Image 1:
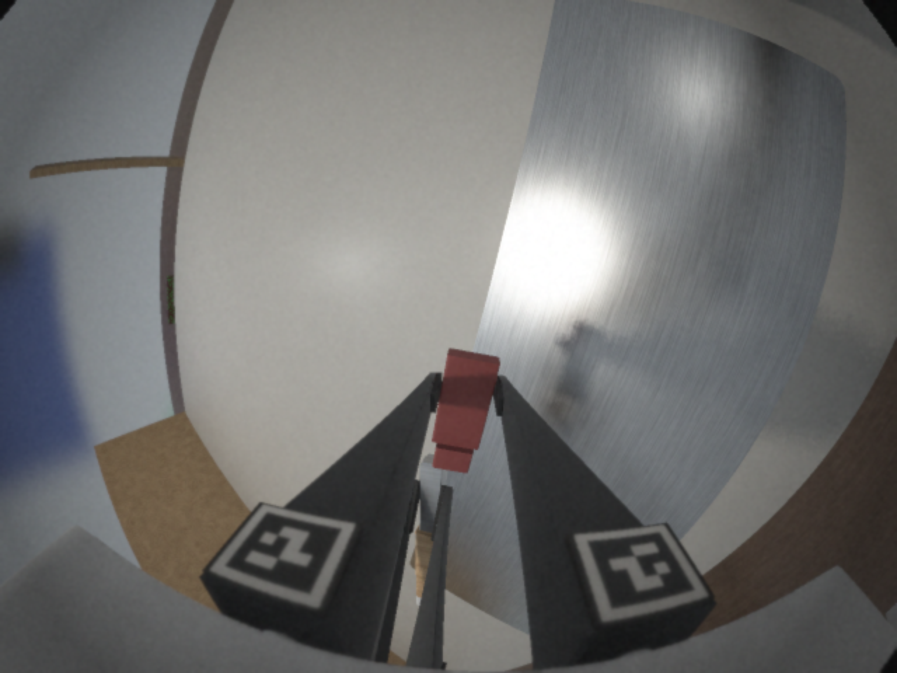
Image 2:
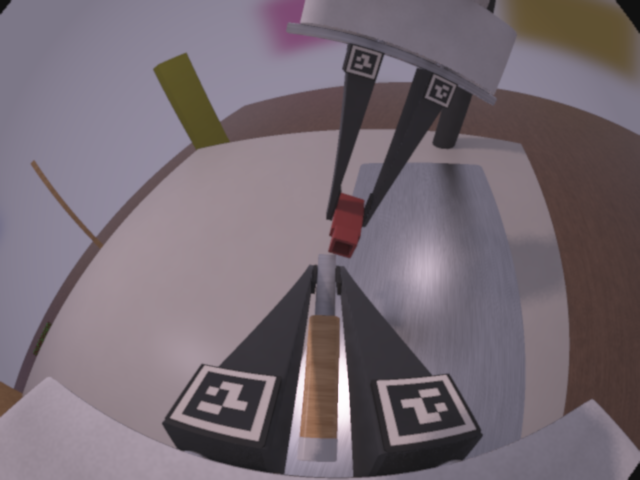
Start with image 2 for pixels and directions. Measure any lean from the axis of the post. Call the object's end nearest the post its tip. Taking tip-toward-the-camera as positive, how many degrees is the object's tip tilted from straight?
-4 degrees

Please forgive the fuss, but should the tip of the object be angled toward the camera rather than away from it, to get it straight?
Yes

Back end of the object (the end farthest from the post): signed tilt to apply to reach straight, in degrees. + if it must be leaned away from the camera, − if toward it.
4°

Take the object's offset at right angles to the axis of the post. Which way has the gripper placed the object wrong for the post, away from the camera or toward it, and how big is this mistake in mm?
Toward the camera, 4.9 mm.

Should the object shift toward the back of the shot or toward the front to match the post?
Toward the back

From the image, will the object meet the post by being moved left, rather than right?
Yes

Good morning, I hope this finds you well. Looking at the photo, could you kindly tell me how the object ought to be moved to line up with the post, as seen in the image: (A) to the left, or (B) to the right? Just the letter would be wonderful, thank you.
A

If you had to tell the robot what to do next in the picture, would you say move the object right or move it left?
I'd say move it left.

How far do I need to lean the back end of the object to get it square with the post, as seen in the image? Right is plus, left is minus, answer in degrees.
-9°

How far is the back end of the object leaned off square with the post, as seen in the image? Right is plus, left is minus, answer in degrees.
9°

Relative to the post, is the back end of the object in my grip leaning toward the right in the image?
Yes
